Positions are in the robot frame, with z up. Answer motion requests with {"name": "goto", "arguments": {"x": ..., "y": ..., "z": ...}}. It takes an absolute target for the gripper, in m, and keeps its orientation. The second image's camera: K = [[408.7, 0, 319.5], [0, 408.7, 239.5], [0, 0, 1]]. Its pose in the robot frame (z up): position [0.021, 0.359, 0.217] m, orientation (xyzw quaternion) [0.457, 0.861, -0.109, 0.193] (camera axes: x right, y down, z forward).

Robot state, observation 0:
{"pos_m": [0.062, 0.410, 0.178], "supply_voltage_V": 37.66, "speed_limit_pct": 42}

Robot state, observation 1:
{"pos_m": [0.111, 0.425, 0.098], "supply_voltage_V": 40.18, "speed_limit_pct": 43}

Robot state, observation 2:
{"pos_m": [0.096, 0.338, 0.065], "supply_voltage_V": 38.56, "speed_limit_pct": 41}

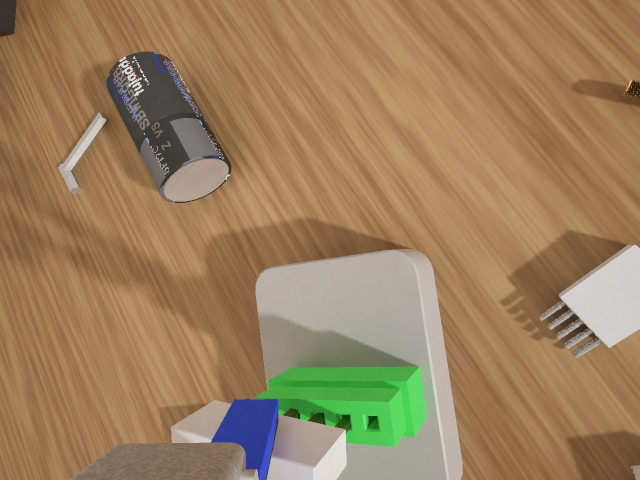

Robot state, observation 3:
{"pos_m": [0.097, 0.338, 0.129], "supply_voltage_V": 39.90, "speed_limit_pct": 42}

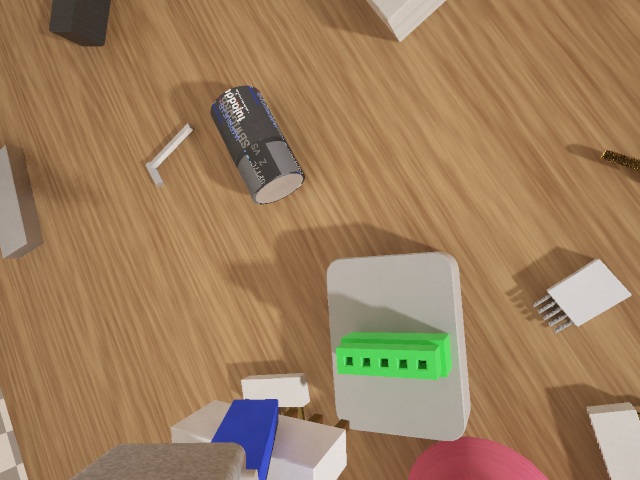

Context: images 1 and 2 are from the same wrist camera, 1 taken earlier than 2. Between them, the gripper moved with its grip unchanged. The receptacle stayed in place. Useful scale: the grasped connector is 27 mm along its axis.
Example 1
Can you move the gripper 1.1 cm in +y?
{"name": "goto", "arguments": {"x": 0.097, "y": 0.349, "z": 0.129}}
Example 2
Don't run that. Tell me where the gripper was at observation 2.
[0.096, 0.338, 0.065]
